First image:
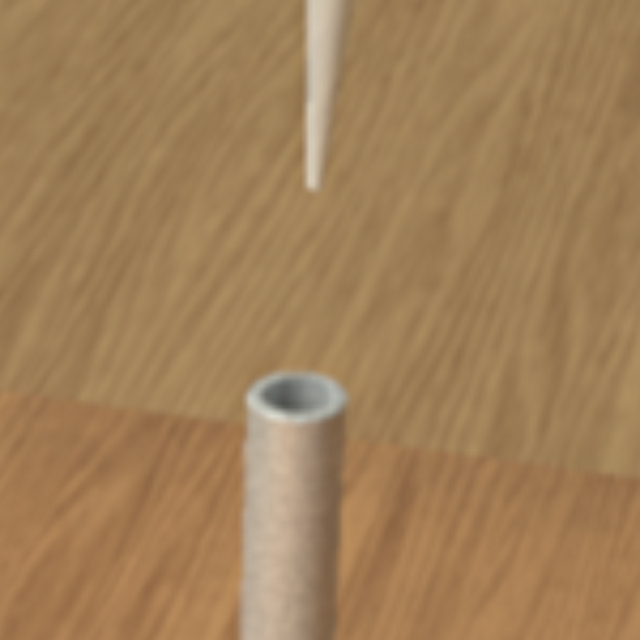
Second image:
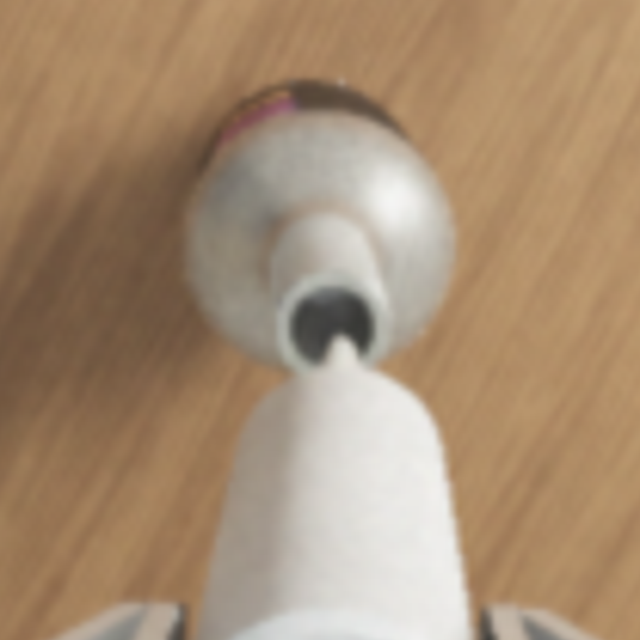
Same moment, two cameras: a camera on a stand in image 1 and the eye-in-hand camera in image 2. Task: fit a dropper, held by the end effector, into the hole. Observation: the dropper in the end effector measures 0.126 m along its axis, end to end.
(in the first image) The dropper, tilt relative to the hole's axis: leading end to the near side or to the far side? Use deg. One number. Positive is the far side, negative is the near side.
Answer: -1
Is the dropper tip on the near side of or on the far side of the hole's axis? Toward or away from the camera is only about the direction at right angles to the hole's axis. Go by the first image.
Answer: near side
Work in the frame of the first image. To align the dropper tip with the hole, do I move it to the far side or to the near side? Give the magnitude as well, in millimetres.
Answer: far side, 4.5 mm
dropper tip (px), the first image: (315, 187)
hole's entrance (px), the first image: (297, 394)
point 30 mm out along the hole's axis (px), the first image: (304, 224)
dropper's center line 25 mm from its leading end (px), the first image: (328, 32)
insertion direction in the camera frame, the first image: [0.02, 0.82, 0.58]
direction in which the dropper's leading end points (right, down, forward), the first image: [-0.02, 0.82, 0.57]
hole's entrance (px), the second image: (332, 327)
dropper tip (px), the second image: (341, 348)
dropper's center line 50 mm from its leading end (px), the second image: (338, 451)
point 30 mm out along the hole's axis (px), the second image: (340, 373)
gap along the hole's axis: 38.4 mm
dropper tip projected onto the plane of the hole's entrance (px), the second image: (331, 293)
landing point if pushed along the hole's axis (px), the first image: (306, 408)
